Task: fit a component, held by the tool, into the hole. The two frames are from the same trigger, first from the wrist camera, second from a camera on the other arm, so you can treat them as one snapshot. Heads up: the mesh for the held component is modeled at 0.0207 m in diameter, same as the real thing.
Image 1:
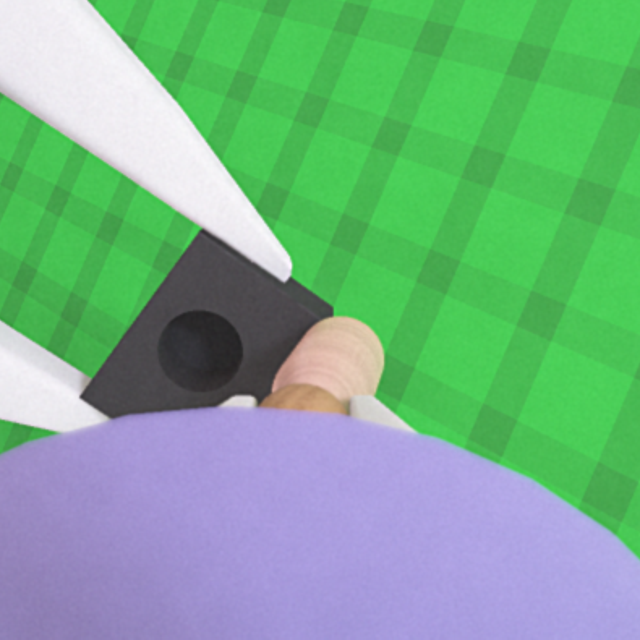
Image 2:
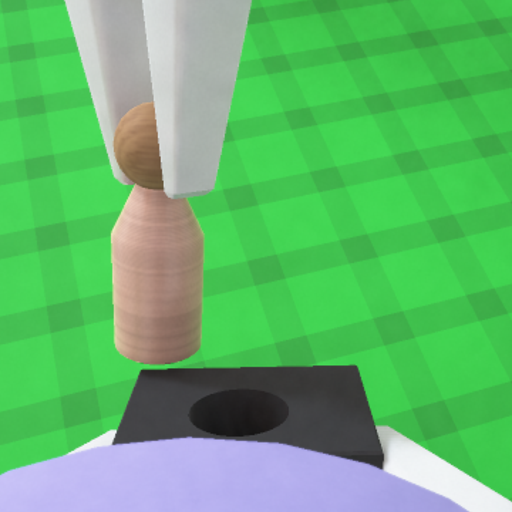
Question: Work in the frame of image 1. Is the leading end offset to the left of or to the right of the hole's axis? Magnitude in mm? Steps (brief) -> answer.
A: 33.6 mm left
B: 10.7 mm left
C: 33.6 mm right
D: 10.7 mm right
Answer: Leading end at [341, 357], hole at [200, 351]
Gap along the axis ≈ 4.1 mm
Pushed straight in, it lands at [341, 352]
Its miss has a component of 136.8 px to the right
Scale that way ≈ 4.07 px/mm
Offset = 136.8 / 4.07 = 33.6 mm
So: C
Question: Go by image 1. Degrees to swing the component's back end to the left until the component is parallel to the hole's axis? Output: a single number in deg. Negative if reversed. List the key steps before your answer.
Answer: Leading end at [341, 357]
30 mm back along its center line: [319, 399]
If it were straight, that would be at [342, 402]
The difference has a component of 22.6 px to the left
At about 4.84 px/mm, that's 22.6 / 4.84 = 4.7 mm
Its back end leans asin(4.7 / 30) = 9° that way, so its leading end points to the right
So: -9
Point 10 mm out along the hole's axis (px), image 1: [193, 364]
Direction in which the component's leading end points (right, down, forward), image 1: [0.14, -0.14, 0.98]
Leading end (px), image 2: [158, 343]
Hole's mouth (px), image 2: [239, 411]
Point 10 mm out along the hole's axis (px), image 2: [237, 367]
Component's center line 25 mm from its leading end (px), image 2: [158, 248]
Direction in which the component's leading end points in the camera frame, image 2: [-0.08, 0.89, 0.45]
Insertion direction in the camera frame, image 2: [0.00, 0.94, 0.33]
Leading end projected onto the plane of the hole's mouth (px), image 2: [159, 358]
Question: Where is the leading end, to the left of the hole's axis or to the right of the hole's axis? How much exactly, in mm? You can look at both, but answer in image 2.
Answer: 17.1 mm left
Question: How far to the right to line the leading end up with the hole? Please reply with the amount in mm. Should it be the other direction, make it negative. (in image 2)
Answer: 17.1
